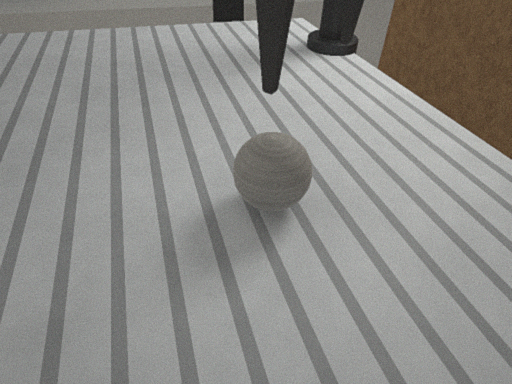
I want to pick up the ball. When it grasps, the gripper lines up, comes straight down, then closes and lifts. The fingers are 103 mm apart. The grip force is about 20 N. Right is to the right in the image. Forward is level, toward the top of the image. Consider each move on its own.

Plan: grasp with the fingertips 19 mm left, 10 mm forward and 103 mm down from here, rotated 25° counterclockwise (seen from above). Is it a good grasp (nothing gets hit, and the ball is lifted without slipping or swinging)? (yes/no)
yes

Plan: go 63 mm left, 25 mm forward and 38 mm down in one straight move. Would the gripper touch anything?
No

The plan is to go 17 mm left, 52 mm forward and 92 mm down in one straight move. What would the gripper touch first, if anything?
The ball

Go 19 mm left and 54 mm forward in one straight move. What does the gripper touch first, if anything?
Nothing
